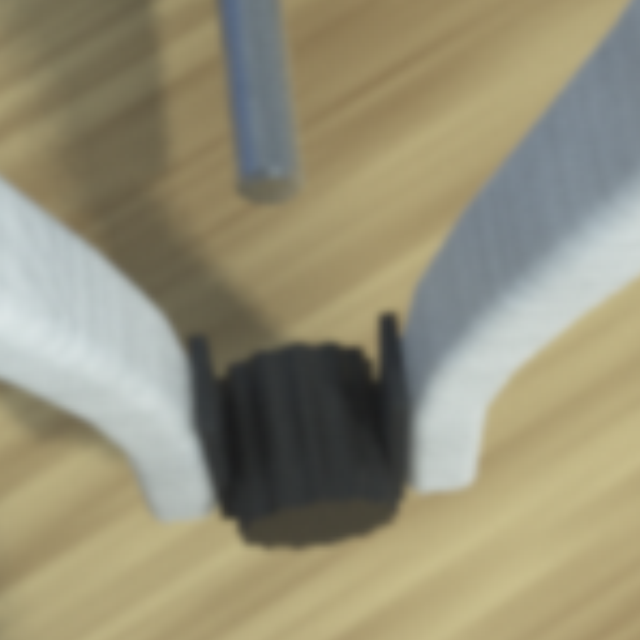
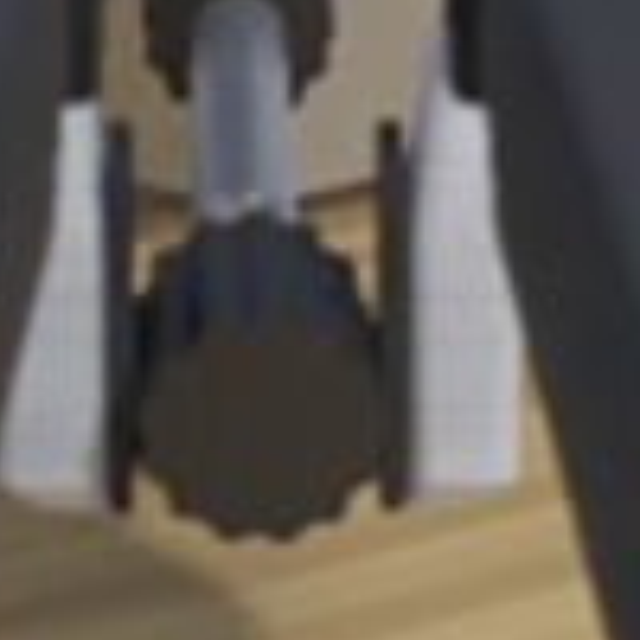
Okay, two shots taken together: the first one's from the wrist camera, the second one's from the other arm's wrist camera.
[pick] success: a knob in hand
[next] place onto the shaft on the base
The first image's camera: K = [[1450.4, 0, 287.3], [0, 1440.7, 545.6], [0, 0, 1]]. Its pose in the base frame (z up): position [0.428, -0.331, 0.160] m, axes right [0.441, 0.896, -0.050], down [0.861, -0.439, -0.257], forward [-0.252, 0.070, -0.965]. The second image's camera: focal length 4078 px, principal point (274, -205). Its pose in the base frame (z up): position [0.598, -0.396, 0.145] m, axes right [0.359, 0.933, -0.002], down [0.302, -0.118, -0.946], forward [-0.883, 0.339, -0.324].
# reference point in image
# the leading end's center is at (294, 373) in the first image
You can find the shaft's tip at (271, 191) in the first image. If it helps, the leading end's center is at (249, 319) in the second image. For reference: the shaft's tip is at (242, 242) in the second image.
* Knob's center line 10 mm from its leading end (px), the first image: (310, 470)
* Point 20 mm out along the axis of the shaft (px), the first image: (291, 369)
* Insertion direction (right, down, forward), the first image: [-0.11, -0.96, 0.26]
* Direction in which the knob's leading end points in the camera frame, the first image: [-0.15, -0.95, 0.26]
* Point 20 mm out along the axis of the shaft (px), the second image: (245, 375)
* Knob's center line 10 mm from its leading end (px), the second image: (258, 391)
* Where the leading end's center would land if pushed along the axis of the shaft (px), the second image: (246, 172)
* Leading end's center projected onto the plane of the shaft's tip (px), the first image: (270, 165)

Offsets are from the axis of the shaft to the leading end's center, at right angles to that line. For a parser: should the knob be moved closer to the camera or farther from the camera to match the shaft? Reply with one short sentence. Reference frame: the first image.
It should be moved farther from the camera.

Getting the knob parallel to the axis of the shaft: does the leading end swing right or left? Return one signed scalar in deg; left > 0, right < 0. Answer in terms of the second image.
-2
